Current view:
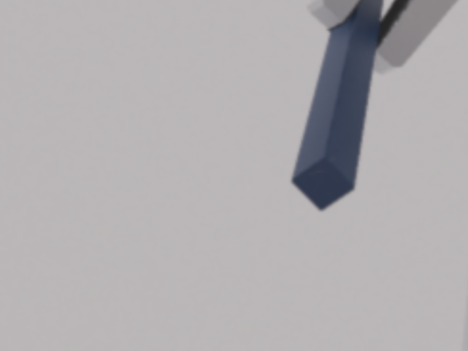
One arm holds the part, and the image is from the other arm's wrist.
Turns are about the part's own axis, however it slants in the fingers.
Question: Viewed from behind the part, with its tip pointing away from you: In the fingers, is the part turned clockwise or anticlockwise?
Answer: Anticlockwise
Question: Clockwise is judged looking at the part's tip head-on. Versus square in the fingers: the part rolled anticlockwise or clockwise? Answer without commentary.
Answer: Clockwise
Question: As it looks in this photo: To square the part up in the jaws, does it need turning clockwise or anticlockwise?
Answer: Anticlockwise
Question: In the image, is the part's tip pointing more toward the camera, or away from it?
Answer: Toward
